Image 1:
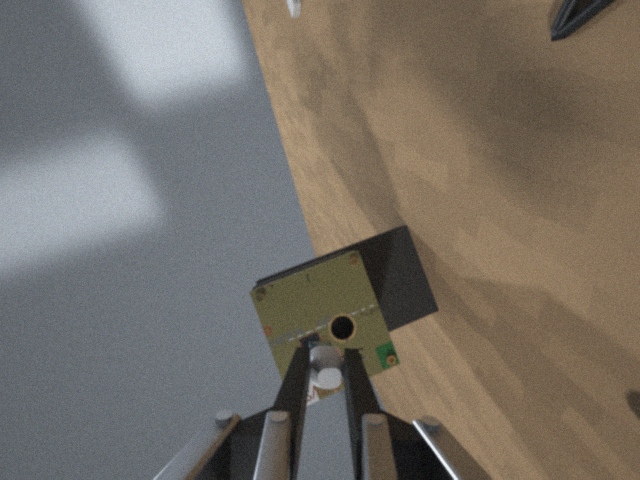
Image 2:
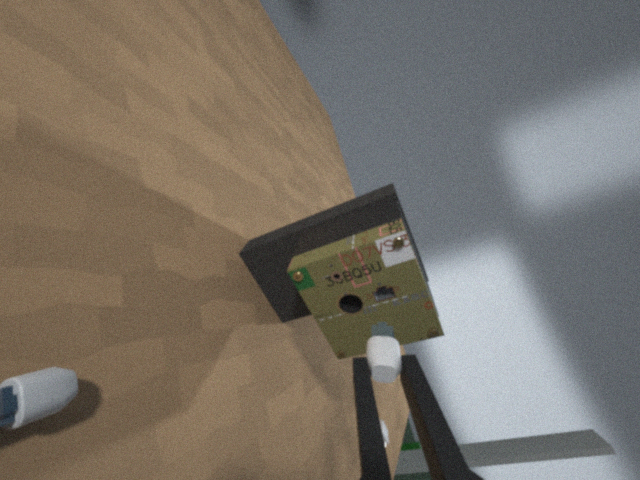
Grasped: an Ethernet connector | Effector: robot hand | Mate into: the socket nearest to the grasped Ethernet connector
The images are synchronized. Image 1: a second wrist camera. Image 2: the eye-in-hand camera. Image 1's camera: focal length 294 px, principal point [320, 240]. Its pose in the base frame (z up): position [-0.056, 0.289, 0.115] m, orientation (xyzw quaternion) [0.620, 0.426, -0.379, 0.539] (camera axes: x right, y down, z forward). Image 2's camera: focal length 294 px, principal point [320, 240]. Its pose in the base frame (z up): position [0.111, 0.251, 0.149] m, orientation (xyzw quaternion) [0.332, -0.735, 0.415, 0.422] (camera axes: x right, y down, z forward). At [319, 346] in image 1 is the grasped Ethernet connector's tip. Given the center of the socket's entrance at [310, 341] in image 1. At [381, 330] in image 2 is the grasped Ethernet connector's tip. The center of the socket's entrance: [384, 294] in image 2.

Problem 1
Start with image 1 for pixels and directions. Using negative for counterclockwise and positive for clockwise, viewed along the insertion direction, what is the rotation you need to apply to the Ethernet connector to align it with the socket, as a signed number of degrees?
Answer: -21°

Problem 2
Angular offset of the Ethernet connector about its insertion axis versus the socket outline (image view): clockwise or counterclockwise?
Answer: clockwise

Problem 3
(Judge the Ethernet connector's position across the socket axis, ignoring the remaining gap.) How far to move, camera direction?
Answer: 3.4 mm away from the camera.

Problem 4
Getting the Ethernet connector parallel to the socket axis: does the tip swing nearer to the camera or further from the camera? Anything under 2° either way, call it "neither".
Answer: Further

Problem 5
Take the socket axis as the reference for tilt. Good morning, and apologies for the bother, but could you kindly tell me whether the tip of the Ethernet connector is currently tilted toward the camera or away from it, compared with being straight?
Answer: Toward

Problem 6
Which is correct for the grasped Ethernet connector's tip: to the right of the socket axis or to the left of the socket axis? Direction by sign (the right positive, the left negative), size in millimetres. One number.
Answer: 4.0

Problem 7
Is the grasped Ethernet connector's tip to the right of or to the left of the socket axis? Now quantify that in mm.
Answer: 4.0 mm right
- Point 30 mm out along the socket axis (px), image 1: [315, 356]
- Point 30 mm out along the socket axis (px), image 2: [387, 328]
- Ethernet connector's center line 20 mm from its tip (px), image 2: [383, 354]
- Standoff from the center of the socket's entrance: 27.0 mm
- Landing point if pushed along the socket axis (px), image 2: [379, 300]
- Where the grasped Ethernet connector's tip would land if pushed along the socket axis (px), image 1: [314, 334]

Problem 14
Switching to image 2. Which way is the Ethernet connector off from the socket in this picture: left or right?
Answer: left

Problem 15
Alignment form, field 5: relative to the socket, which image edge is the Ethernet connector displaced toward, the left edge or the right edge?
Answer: Left edge
